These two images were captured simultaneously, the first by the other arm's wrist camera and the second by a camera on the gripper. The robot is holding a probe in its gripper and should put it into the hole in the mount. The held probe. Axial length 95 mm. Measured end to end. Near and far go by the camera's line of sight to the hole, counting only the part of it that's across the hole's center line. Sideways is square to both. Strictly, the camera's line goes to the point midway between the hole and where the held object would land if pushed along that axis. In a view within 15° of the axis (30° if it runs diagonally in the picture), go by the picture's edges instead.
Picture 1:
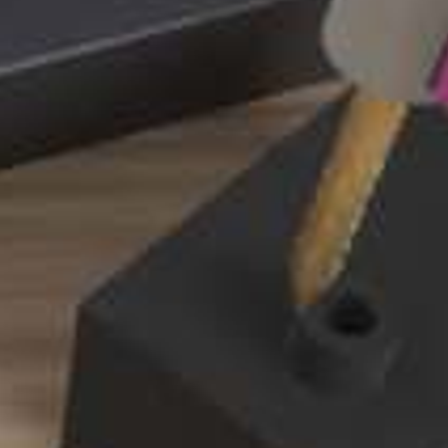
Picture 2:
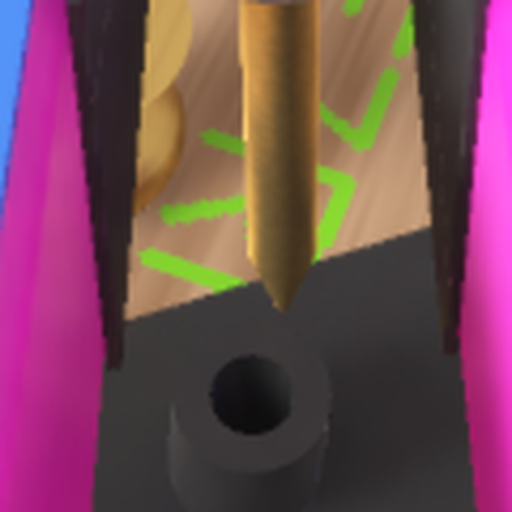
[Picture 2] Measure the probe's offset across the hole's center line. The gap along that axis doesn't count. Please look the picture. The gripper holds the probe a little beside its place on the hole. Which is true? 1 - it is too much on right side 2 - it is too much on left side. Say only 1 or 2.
1

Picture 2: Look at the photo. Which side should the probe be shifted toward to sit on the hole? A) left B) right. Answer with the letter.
A

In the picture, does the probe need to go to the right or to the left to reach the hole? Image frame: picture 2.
It needs to go to the left.

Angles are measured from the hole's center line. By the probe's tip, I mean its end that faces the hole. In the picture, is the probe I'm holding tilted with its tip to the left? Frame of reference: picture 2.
No

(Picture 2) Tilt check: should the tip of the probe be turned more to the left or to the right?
left

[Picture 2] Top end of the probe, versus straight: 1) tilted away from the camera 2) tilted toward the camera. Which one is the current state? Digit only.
2

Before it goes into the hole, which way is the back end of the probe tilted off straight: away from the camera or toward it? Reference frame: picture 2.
The back end is tilted 2° toward the camera.

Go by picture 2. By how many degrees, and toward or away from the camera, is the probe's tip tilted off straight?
2 degrees, away from the camera.

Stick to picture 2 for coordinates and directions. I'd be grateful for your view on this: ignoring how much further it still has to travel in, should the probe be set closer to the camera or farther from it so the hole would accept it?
closer

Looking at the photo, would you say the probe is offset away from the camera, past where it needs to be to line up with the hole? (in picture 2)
Yes
